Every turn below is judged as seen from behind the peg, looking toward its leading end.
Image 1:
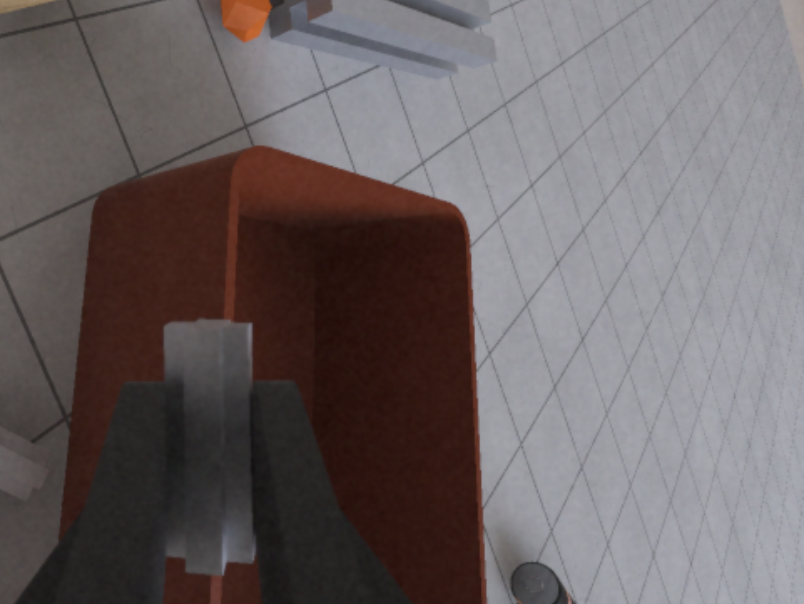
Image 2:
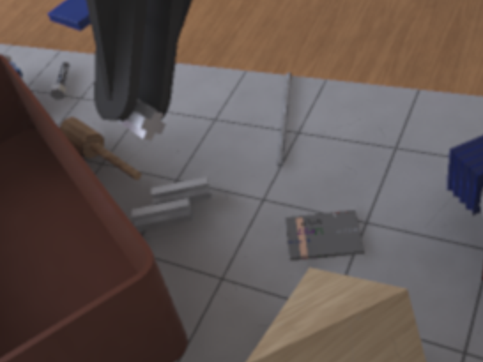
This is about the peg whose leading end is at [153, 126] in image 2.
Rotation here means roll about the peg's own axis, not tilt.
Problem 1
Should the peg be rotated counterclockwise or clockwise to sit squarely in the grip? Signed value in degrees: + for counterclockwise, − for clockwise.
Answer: -10
